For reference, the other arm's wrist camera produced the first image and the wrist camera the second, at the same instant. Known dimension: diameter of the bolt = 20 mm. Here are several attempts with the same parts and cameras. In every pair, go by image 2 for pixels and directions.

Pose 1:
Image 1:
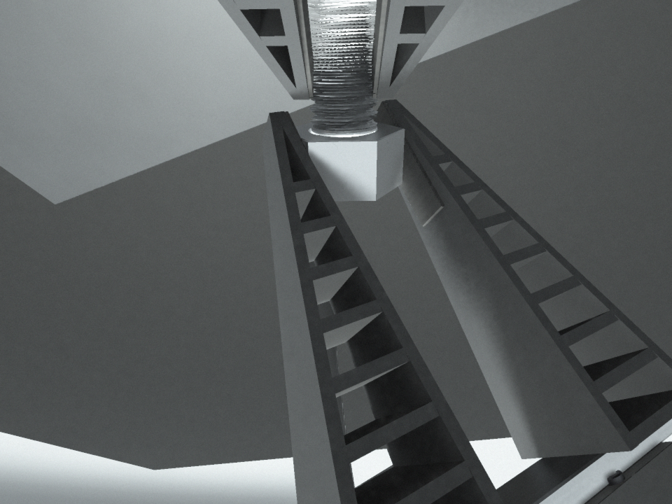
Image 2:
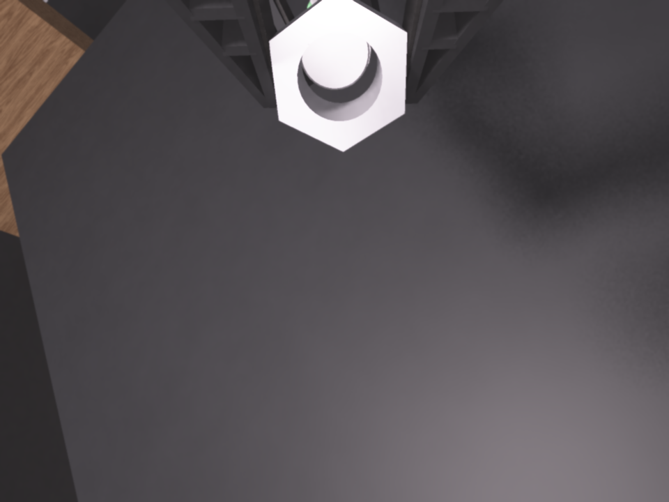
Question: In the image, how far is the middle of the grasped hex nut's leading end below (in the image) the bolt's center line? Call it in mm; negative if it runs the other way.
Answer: +2.7
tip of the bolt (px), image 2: [334, 53]
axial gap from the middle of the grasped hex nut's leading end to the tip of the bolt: 0.2 mm

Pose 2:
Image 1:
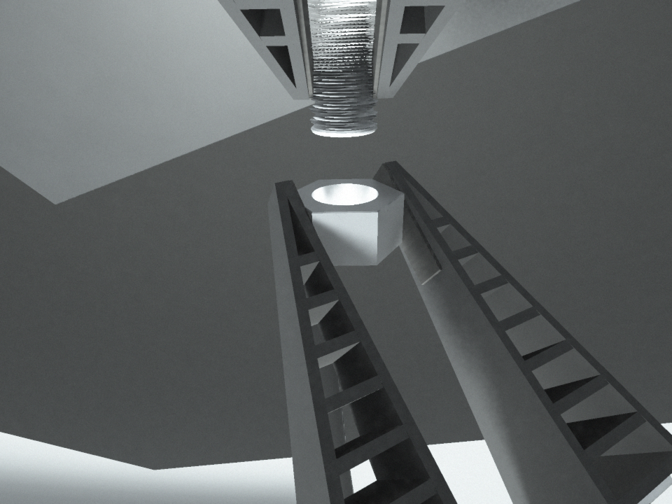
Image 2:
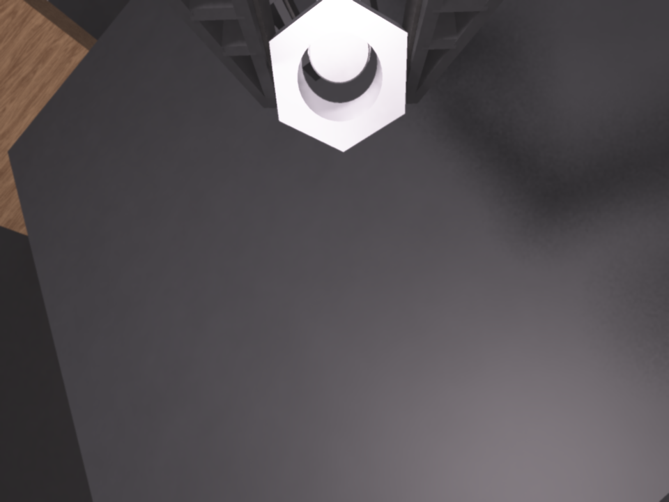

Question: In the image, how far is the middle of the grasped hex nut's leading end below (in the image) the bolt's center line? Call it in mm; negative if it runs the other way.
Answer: 0.0
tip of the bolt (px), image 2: [339, 51]
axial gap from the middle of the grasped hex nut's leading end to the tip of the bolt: 19.3 mm

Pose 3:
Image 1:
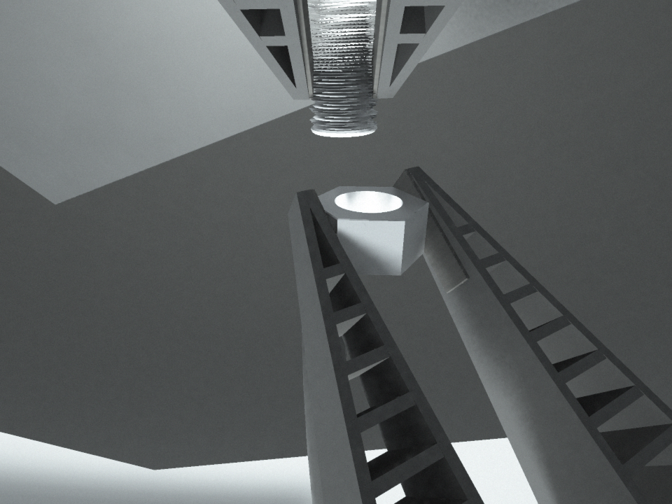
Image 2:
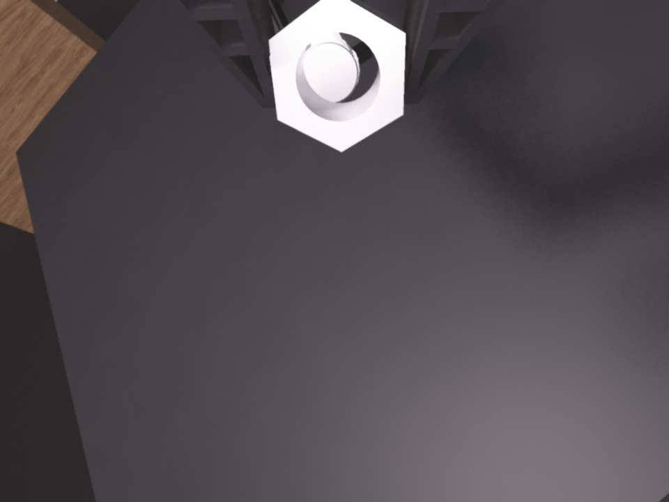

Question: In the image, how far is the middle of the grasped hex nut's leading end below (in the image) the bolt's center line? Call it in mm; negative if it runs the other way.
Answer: -7.0
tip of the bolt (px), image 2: [328, 74]
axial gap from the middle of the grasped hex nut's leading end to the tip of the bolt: 20.6 mm

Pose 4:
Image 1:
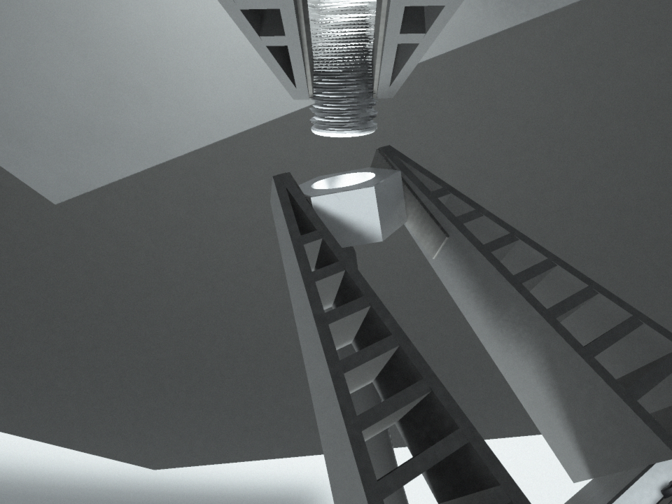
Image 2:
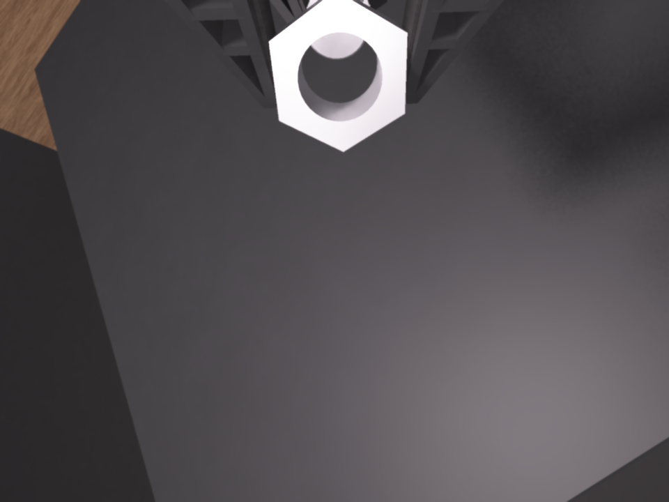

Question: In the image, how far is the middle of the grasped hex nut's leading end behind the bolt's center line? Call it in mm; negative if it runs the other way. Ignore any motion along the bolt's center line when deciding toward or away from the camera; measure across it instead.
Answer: +4.0
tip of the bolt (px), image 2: [335, 26]
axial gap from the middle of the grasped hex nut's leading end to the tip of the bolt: 16.6 mm

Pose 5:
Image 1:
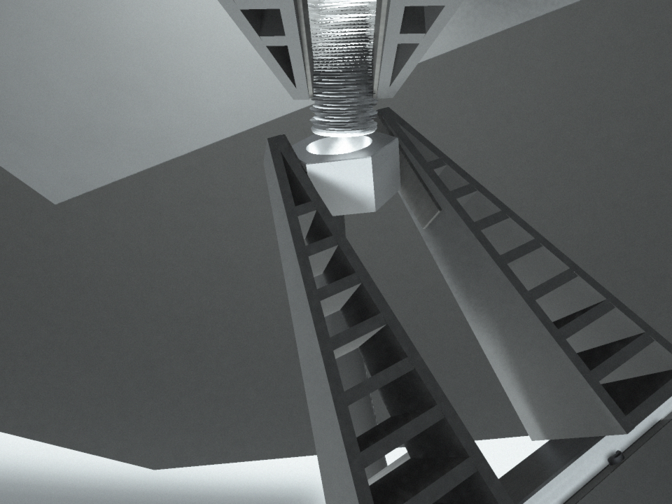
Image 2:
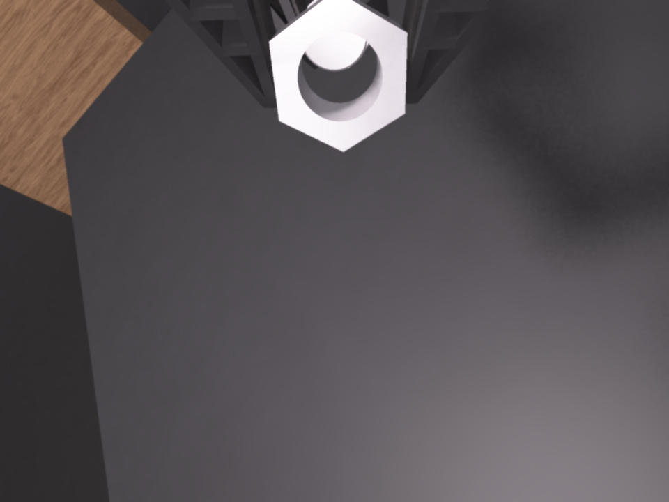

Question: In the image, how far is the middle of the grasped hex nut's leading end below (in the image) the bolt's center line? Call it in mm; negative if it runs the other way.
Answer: +6.6
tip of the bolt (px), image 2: [333, 34]
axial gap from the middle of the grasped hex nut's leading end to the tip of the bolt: 5.4 mm
